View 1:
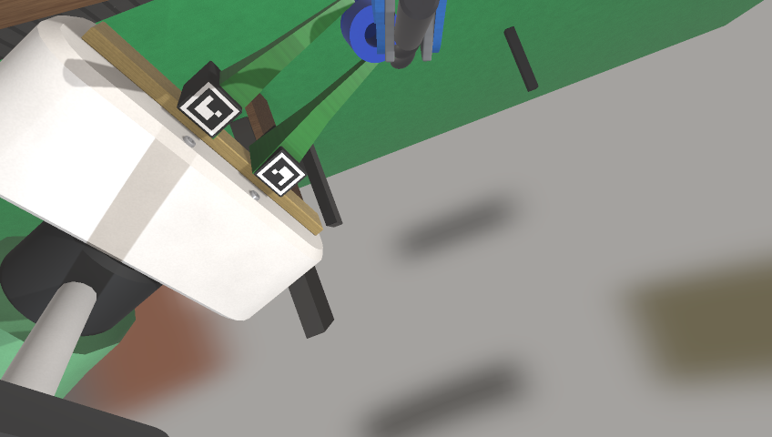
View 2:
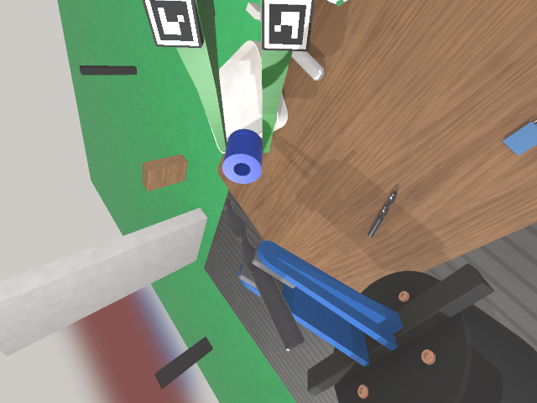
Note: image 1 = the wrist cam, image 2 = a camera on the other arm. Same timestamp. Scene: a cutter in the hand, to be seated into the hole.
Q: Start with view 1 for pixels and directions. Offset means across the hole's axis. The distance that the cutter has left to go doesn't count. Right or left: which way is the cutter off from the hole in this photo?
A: It's off to the right.

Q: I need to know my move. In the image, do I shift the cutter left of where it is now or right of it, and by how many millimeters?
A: Left of it, 3.0 mm

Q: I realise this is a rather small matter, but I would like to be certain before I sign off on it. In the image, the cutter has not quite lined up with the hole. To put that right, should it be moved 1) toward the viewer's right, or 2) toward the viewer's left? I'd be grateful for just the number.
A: 2

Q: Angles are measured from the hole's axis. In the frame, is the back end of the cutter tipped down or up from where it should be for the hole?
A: up

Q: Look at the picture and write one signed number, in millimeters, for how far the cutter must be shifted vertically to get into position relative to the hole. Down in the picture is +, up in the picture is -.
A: -3.8 mm

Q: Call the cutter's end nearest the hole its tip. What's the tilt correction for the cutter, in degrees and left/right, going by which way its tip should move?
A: 12.3° left

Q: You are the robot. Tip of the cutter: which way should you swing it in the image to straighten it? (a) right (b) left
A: b
